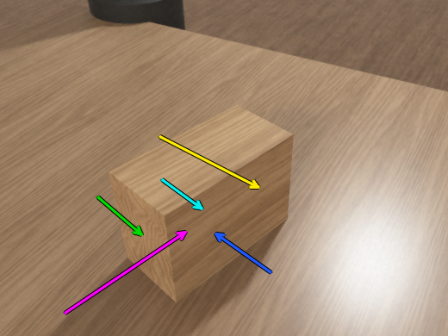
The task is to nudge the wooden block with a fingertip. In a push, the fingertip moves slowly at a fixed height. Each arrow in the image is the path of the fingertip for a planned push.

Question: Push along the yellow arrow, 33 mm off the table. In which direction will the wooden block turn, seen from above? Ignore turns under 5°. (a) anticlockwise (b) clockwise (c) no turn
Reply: b
